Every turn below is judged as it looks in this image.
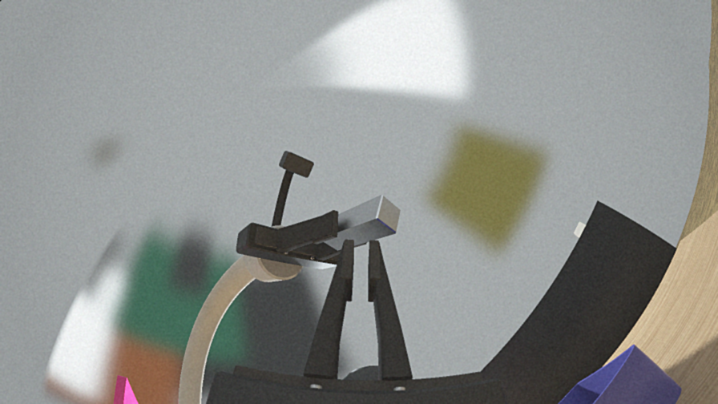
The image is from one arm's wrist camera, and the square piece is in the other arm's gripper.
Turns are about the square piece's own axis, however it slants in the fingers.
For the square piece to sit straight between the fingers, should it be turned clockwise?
no
